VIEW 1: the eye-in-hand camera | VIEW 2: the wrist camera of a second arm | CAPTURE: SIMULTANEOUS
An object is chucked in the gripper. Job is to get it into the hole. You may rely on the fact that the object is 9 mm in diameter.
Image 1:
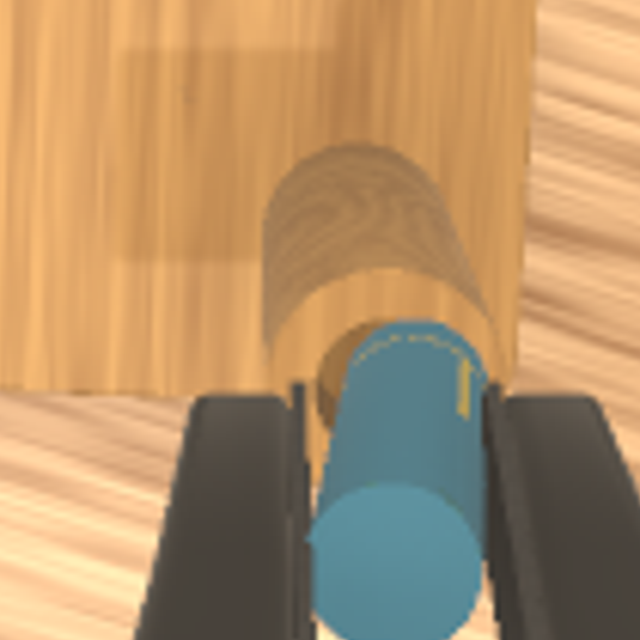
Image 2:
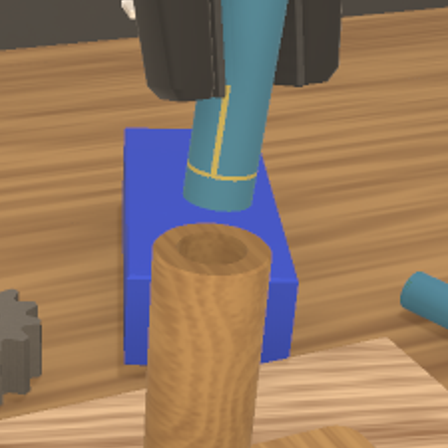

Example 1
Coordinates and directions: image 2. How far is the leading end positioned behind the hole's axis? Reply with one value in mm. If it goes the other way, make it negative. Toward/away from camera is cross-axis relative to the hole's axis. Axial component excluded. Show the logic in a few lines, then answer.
Image 2: leading end at (217, 198), hole at (212, 248)
Image 1: leading end at (416, 389), hole at (387, 391)
Let g be the gap along the axis, d the offset away from image 2's camera, and s the offset to the right in image 2
s ≈ 0.1 mm
In image 2 it looks 6.5 mm out along the axis: 0.89 g + 0.46 d = 6.5
In image 1 it looks 1.8 mm across the axis (right is positive): -0.67 d - 0.74 s = 1.8
Solving: g = 8.7 mm, d = -2.8 mm
So: -2.8
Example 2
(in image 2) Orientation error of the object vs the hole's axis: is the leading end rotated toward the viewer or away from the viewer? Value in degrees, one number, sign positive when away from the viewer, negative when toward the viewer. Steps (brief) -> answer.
If it were straight, the object would be seen about 65° from end-on
It's seen about 70° from end-on
Its tail end leans 70 - 65 = 5° away from the viewer, so its leading end points toward the viewer
So: -5
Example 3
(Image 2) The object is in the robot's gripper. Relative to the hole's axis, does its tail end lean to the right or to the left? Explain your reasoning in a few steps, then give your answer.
Leading end at (217, 198)
20 mm back along its center line: (242, 43)
If it were straight, that would be at (229, 45)
The difference has a component of 13.0 px to the right
At about 8.4 px/mm, that's 13.0 / 8.4 = 1.5 mm
Its tail end leans asin(1.5 / 20) = 4° that way, so its leading end points to the left
So: right
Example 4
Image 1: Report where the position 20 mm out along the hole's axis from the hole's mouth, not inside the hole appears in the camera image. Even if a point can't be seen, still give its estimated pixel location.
(405, 484)
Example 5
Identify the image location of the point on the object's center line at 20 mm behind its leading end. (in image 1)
(402, 494)
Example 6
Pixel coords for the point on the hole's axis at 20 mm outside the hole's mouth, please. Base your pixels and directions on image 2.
(223, 106)
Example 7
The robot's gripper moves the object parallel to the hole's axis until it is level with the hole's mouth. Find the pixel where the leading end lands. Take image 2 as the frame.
(212, 258)
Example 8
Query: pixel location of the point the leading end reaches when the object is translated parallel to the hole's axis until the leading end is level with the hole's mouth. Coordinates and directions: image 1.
(408, 353)
